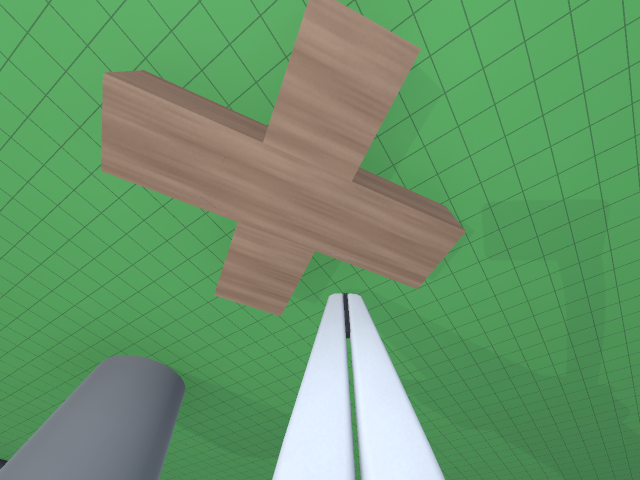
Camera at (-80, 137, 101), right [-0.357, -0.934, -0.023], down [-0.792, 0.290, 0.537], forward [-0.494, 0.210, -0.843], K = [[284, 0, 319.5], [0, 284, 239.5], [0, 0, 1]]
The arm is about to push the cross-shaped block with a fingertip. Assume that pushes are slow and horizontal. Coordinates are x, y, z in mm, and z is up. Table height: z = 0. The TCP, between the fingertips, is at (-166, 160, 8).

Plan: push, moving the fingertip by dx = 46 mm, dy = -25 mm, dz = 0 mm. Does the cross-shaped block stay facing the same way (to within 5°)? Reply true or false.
false

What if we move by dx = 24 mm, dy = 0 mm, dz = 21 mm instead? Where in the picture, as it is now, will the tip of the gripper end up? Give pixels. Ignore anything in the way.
(325, 290)
